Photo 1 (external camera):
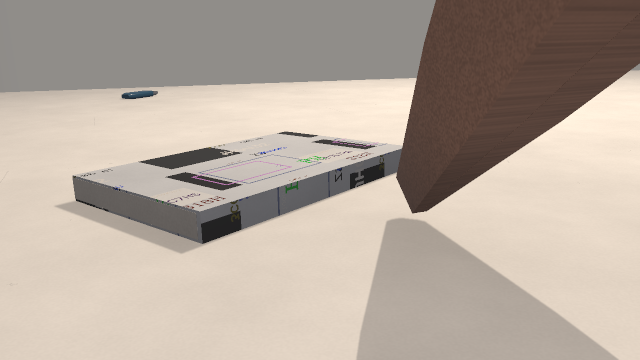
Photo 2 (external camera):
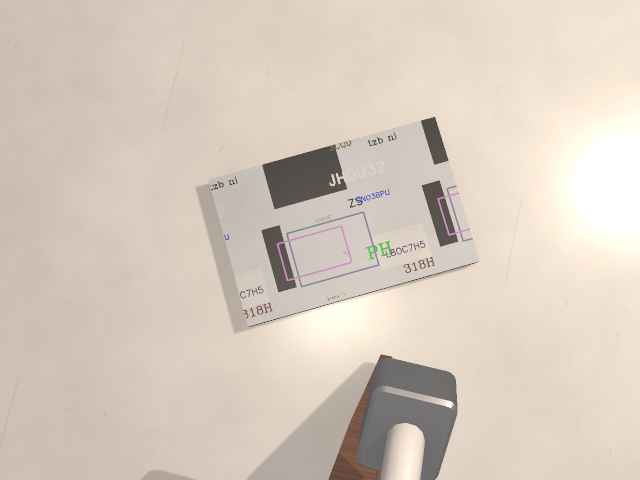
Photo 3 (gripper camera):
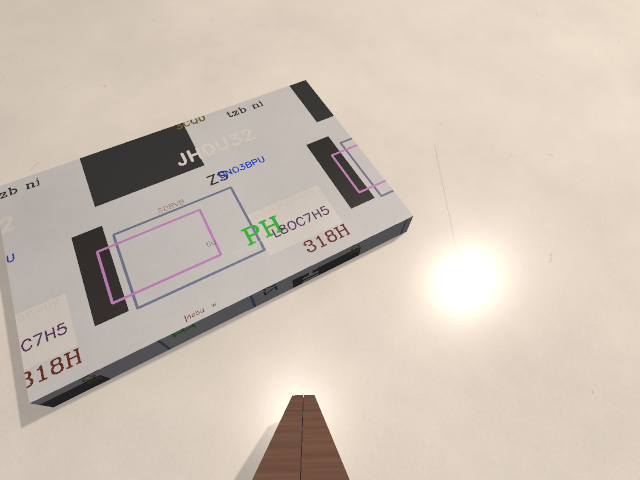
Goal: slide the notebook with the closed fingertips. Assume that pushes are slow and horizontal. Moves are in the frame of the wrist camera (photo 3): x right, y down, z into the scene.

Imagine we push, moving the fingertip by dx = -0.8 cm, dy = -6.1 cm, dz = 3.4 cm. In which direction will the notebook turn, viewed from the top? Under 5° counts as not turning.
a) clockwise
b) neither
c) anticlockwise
c
